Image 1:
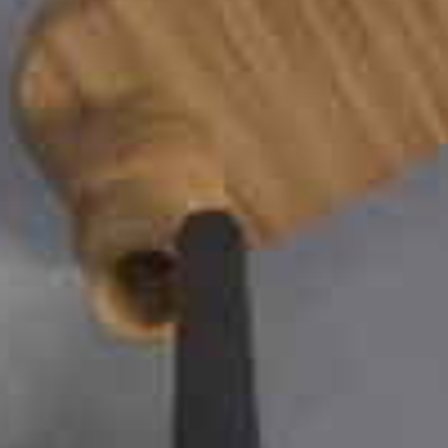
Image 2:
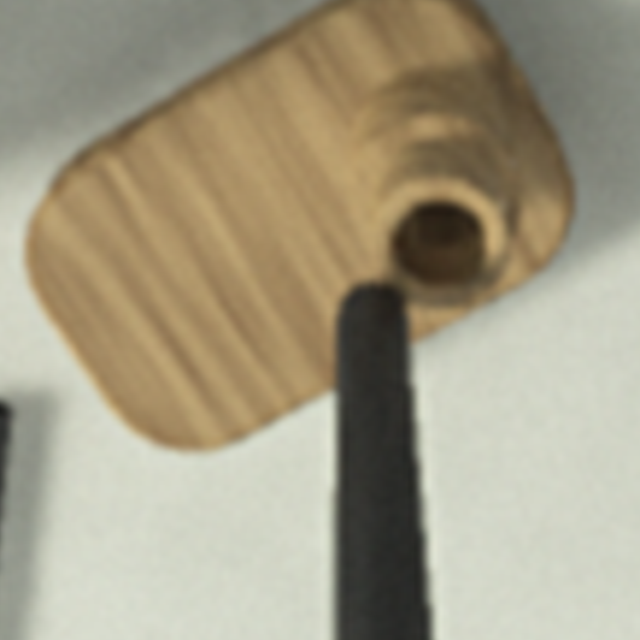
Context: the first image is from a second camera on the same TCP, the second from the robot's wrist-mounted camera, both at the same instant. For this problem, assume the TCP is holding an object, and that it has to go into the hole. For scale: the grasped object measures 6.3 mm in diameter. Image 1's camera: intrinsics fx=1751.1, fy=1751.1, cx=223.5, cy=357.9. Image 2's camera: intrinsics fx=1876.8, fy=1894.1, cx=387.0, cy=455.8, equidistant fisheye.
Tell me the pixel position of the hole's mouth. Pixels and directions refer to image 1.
(147, 290)
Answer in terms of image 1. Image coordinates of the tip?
(210, 239)
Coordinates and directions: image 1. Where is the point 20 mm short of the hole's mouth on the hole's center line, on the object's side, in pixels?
(145, 392)
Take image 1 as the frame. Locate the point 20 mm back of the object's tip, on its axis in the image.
(213, 330)
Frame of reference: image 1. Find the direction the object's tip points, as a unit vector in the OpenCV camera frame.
[-0.02, -0.43, 0.90]
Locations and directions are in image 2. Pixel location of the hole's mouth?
(441, 246)
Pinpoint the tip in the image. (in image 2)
(372, 314)
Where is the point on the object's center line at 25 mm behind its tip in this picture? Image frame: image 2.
(376, 439)
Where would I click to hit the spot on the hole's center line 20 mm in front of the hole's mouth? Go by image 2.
(450, 326)
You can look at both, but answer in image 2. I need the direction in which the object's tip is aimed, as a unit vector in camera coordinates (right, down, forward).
[-0.02, -0.43, 0.90]
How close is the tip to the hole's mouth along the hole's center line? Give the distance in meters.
0.0012 m
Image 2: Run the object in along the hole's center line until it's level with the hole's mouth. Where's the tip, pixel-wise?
(372, 309)
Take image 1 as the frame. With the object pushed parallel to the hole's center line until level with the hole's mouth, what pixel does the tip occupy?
(210, 234)
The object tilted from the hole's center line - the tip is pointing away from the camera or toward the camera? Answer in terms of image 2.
Toward
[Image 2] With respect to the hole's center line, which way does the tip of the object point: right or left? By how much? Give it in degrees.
Left, 0.5 degrees
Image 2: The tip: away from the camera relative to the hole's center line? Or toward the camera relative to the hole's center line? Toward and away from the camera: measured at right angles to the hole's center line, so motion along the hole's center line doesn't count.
Away
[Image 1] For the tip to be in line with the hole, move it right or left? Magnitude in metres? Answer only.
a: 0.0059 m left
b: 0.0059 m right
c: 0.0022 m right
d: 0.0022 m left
a
